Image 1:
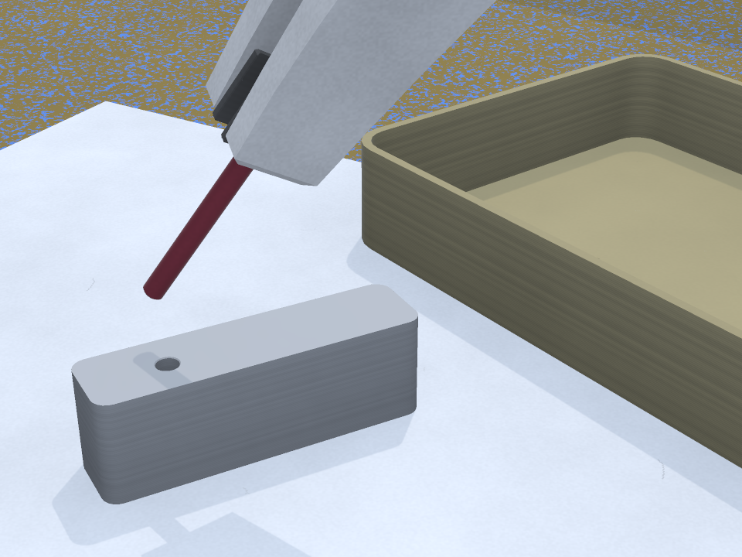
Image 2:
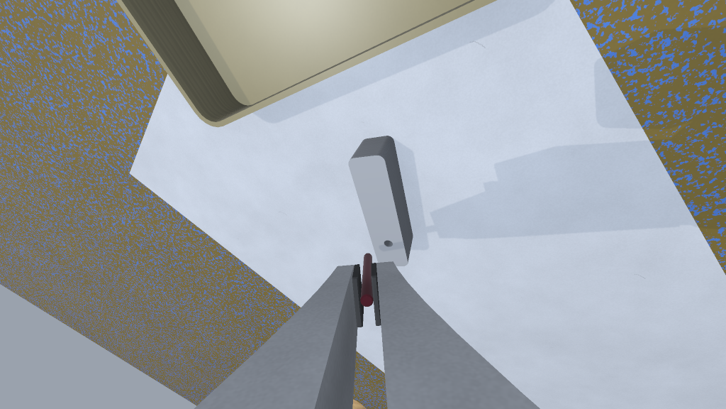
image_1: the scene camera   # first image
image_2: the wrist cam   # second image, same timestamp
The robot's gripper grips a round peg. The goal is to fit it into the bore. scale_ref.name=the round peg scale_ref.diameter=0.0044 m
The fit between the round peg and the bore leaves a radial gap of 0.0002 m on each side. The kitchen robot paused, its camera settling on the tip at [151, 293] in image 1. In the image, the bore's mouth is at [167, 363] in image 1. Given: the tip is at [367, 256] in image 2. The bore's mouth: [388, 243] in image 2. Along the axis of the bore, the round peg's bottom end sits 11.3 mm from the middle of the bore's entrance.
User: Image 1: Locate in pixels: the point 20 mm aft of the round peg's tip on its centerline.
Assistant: [202, 221]

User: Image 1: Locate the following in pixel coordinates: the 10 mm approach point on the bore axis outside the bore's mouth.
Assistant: [163, 320]

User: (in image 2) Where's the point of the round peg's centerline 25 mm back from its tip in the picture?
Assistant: [367, 271]

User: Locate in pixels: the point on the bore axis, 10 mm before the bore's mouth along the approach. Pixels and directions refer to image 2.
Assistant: [384, 256]

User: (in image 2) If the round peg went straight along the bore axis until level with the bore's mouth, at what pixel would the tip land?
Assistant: [373, 242]

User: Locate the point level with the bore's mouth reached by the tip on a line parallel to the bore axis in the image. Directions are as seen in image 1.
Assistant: [156, 342]

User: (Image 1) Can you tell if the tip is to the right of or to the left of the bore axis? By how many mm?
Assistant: 1.8 mm left

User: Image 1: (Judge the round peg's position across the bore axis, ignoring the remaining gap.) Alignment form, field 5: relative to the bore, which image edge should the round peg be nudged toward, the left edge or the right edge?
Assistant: Right edge

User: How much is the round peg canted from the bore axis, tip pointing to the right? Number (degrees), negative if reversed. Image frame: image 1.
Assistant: -32

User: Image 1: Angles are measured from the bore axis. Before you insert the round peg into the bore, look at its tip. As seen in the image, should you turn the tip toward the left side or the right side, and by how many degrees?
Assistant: The right side, 32 degrees

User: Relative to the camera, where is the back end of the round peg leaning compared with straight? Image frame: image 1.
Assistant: Toward the camera

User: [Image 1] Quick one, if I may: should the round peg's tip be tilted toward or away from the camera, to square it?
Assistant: Toward

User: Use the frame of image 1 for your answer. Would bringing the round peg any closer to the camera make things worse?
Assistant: No
